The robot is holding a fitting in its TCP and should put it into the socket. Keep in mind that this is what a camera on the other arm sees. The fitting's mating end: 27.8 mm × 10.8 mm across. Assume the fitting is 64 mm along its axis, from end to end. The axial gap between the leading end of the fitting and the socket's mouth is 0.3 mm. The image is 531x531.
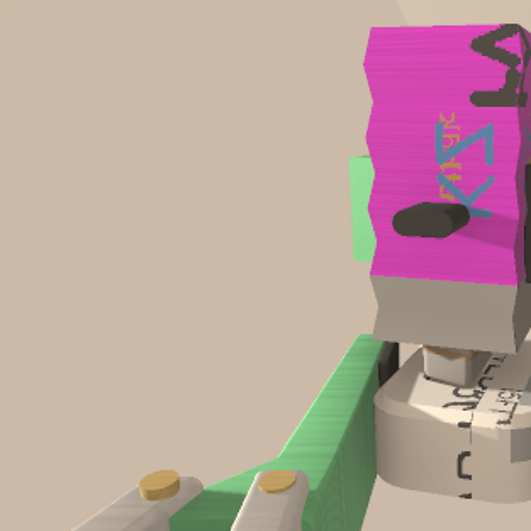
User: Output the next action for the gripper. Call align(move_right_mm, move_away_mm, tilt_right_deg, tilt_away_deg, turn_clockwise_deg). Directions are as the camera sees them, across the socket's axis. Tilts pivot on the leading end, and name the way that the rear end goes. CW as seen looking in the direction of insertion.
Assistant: align(0.0, 0.1, 0, 0, 0)
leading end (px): (464, 358)
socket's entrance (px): (464, 359)
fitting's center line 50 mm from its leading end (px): (465, 114)
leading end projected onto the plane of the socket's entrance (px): (464, 359)
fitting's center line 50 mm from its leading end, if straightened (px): (463, 114)
